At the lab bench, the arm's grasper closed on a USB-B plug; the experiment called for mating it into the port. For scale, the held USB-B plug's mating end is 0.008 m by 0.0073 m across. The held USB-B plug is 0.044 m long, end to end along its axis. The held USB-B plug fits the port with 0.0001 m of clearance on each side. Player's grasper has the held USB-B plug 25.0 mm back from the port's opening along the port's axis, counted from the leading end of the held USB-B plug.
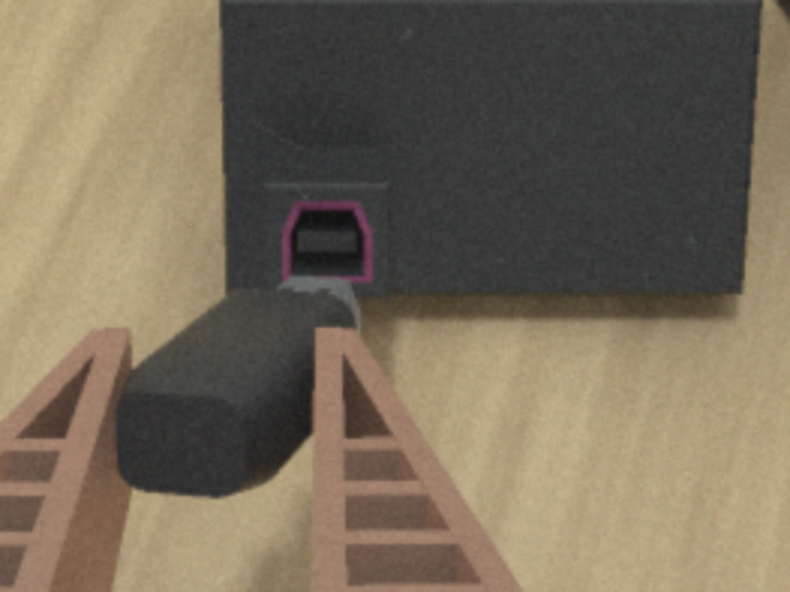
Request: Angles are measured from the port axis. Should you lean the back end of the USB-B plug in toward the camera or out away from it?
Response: away
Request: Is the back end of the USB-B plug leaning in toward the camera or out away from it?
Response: toward
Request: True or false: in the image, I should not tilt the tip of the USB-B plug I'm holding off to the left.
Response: False
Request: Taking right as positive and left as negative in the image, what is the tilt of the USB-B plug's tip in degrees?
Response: 14.3°
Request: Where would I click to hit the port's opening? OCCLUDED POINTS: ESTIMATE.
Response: (327, 242)
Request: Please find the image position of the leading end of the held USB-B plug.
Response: (320, 313)
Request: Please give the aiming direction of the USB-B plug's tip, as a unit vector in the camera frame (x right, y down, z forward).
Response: [0.22, -0.26, 0.94]
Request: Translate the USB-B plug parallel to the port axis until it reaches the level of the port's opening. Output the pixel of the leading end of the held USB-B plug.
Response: (321, 241)
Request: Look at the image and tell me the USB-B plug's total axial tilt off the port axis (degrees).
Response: 14.8 degrees
